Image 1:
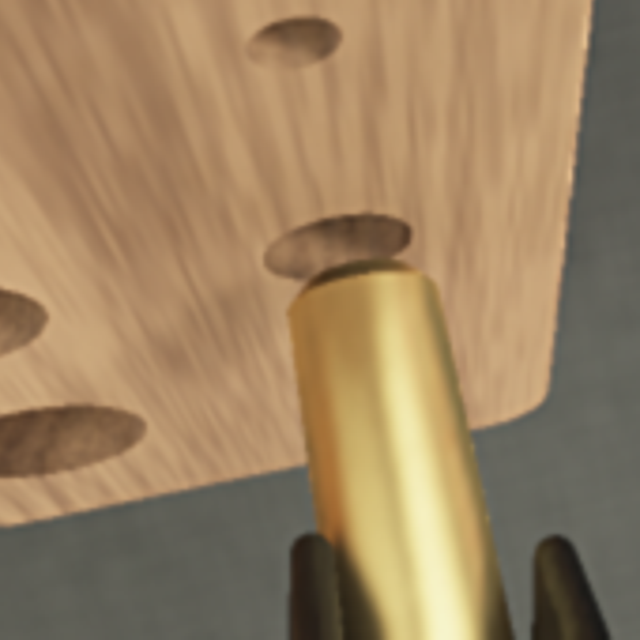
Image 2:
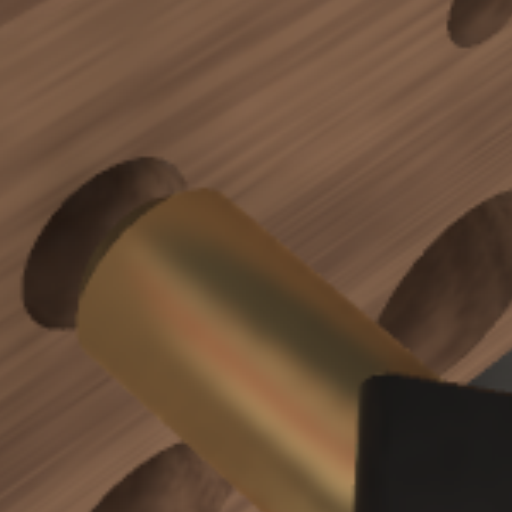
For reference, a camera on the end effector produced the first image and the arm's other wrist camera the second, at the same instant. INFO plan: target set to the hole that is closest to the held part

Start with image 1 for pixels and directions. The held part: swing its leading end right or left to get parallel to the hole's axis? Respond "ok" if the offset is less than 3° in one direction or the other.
ok
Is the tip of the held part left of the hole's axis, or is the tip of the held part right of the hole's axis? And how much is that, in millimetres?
right, 1 mm
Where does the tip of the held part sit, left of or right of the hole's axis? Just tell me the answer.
right
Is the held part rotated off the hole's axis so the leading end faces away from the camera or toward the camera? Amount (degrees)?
toward, 2°
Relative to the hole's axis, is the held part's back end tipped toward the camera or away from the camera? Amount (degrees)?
away, 2°
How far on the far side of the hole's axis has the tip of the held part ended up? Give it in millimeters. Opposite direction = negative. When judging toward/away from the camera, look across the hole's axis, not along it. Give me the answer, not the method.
0
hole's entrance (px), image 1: [337, 248]
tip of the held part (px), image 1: [359, 280]
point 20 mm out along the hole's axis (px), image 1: [383, 481]
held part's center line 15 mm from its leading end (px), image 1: [390, 457]
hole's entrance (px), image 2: [106, 245]
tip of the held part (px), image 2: [138, 258]
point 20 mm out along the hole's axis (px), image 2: [302, 423]
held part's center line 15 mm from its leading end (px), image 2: [291, 393]
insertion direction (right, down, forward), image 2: [-0.71, -0.64, 0.30]
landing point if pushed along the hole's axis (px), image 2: [107, 231]
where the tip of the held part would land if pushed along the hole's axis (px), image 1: [352, 246]
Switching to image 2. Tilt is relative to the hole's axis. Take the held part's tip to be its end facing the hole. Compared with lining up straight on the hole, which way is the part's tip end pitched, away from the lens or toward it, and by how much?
Toward the lens, 2°
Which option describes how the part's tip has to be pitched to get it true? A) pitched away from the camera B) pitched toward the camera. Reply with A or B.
A
